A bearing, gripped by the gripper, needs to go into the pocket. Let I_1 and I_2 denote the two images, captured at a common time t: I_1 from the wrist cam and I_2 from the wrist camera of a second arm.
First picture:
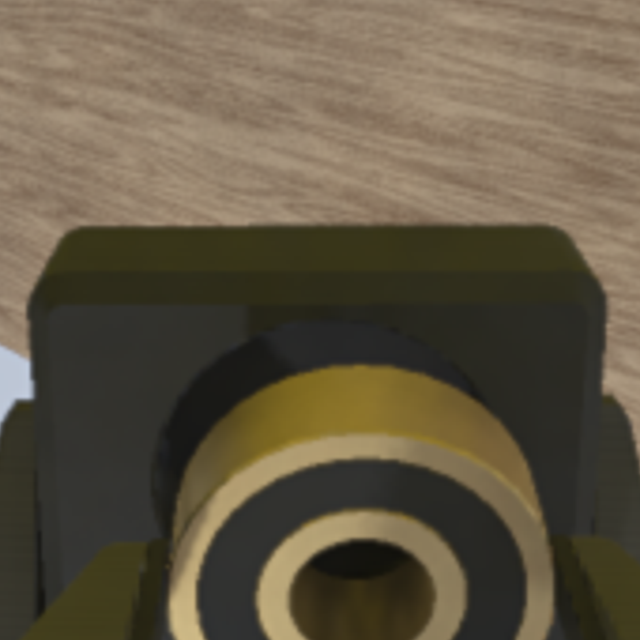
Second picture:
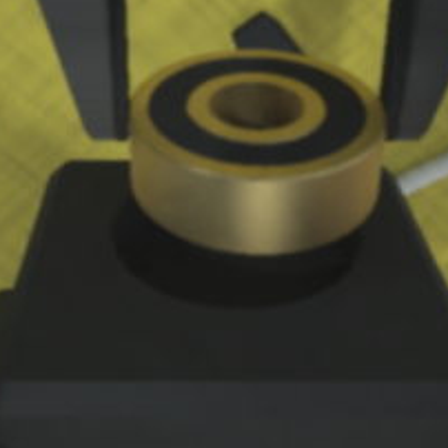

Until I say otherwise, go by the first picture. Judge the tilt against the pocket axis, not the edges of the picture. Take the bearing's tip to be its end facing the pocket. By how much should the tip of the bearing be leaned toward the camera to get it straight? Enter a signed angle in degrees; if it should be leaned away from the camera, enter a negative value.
-5°
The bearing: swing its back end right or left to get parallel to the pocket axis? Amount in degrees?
Right, 1 degree
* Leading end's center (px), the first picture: (357, 524)
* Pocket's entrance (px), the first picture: (329, 485)
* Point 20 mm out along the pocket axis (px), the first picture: (335, 611)
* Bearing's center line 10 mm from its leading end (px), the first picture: (362, 599)
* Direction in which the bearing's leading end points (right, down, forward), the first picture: [-0.03, -0.37, 0.93]
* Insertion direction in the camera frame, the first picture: [-0.03, -0.28, 0.96]
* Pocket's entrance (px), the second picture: (234, 225)
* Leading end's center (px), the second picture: (253, 172)
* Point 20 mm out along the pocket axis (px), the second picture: (238, 86)
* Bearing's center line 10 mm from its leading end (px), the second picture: (256, 105)
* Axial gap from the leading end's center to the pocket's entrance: 7.8 mm
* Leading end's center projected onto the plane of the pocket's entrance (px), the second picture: (251, 223)
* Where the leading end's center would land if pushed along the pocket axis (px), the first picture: (353, 480)
